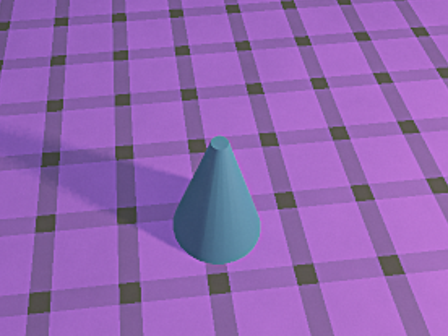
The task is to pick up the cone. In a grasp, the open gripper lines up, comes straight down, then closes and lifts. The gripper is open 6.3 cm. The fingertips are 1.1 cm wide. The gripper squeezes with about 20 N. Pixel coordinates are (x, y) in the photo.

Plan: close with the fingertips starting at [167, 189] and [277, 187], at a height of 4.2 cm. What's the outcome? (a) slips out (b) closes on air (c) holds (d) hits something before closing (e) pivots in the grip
c
